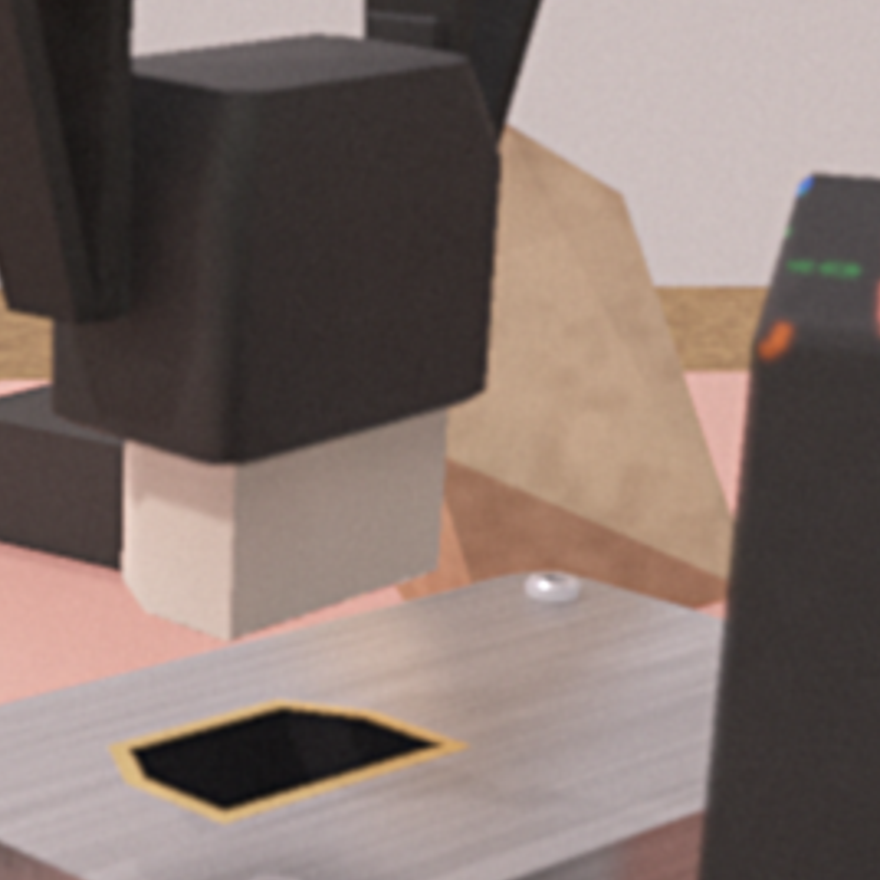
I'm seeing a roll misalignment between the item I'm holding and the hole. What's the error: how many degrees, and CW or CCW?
3.1° CCW
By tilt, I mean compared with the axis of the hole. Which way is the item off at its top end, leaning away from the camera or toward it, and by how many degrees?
Toward the camera, 3.3°
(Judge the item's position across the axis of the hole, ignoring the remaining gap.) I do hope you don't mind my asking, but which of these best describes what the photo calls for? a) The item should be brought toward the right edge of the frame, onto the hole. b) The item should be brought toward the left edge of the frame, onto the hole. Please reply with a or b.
a
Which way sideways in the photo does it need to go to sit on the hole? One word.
right
